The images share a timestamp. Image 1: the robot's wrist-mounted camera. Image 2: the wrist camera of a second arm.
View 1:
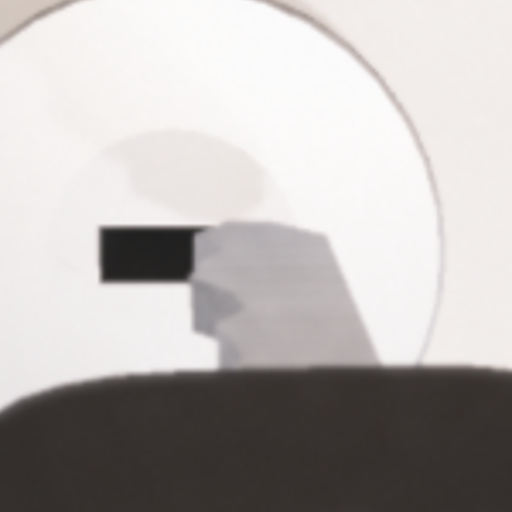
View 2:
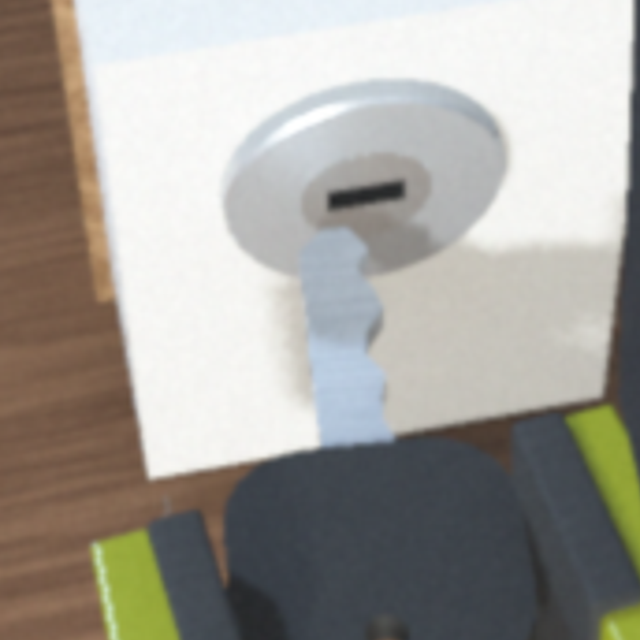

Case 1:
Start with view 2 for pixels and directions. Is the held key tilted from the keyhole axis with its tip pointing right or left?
right
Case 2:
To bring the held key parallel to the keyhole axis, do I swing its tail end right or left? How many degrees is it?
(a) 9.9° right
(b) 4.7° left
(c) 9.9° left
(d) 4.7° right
d
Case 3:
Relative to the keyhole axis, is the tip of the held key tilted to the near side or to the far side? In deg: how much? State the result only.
far side, 8.4°
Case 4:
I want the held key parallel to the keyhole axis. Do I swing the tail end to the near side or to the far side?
far side
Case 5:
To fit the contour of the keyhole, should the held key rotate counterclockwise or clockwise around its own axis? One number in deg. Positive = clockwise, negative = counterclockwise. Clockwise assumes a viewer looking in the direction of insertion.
-0.1
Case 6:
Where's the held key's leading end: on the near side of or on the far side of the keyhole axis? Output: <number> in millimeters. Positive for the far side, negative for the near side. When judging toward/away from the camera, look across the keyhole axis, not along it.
+0.4
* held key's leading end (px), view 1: (248, 245)
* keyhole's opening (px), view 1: (174, 254)
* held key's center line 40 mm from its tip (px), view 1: (325, 490)
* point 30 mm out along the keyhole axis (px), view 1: (139, 335)
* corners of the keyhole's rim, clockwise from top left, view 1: (97, 224), (250, 225), (251, 284), (98, 284)
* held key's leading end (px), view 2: (335, 237)
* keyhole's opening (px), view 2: (366, 195)
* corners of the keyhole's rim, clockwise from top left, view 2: (326, 191), (406, 178), (405, 198), (327, 211)
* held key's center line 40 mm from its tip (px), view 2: (375, 550)
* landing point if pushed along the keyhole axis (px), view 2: (327, 207)
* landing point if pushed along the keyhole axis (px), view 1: (250, 237)
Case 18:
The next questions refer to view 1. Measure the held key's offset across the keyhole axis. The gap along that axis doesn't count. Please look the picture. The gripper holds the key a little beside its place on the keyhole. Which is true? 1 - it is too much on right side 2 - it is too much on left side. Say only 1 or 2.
1
